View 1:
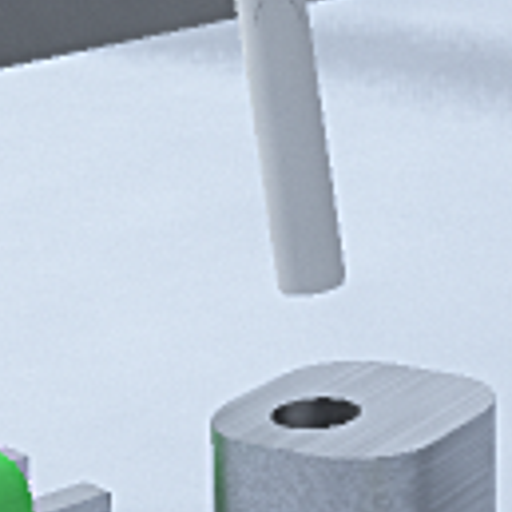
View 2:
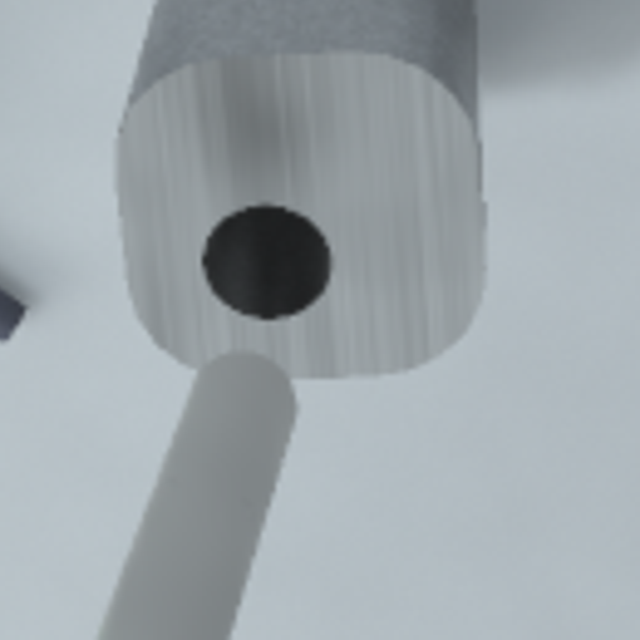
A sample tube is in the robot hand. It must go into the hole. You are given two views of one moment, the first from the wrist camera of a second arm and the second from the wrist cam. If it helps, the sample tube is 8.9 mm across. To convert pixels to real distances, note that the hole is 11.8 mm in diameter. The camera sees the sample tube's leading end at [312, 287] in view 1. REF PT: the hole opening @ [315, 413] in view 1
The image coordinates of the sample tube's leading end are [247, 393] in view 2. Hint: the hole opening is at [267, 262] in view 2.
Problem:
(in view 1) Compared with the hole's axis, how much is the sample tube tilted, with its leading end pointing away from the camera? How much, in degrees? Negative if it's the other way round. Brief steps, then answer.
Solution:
If it were straight, the sample tube would be seen about 72° from end-on
It's seen about 77° from end-on
Its rear end leans 77 - 72 = 5° away from the camera, so its leading end points toward the camera
Answer: -5

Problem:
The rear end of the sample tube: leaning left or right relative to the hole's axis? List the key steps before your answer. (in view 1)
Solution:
Leading end at [312, 287]
30 mm back along its center line: [280, 64]
If it were straight, that would be at [308, 65]
The difference has a component of 28.1 px left
At about 7.93 px/mm, that's 28.1 / 7.93 = 3.5 mm
Its rear end leans asin(3.5 / 30) = 7° that way, so its leading end points right
Answer: left
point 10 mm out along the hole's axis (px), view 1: [314, 341]
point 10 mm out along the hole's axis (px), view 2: [257, 335]
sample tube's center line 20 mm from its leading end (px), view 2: [182, 584]
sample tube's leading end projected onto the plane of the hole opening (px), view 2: [264, 261]
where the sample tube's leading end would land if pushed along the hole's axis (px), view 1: [315, 412]

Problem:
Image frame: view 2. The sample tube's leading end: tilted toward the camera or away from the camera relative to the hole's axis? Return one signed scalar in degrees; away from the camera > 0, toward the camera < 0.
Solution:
-2
